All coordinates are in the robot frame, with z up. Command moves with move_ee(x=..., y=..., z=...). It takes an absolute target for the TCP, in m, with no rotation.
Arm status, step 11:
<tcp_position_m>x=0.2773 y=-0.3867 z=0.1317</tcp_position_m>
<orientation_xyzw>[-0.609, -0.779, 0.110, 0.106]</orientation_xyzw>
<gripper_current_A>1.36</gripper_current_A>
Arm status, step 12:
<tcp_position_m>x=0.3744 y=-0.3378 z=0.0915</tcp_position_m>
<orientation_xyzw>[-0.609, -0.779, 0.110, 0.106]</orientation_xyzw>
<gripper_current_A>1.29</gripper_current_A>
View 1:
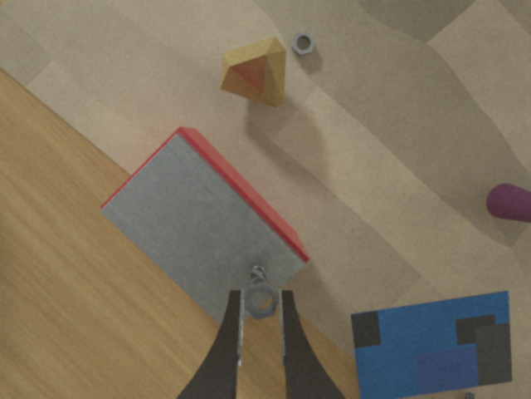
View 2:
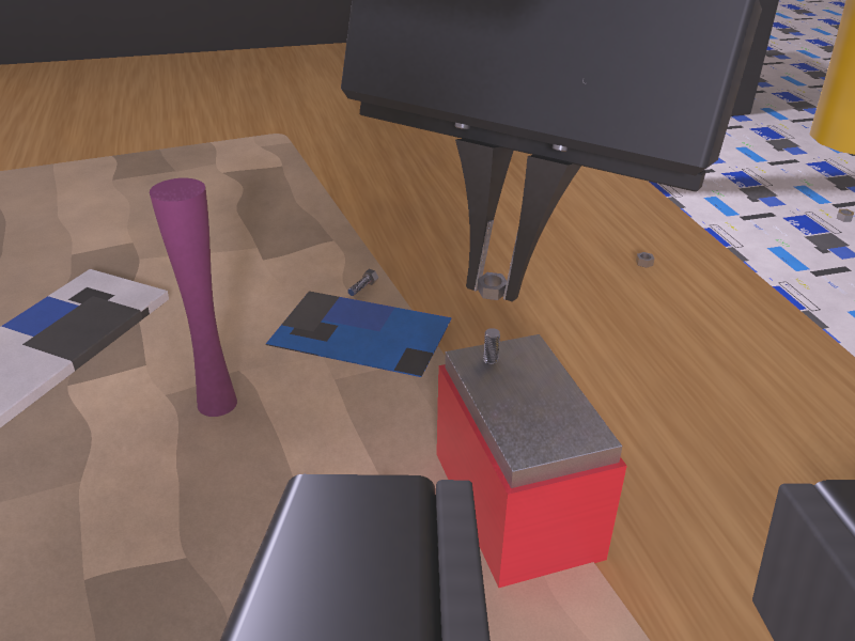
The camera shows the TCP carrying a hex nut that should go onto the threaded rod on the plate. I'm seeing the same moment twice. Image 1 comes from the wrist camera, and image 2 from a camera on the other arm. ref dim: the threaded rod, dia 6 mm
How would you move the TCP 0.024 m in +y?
move_ee(x=0.3744, y=-0.3138, z=0.0915)
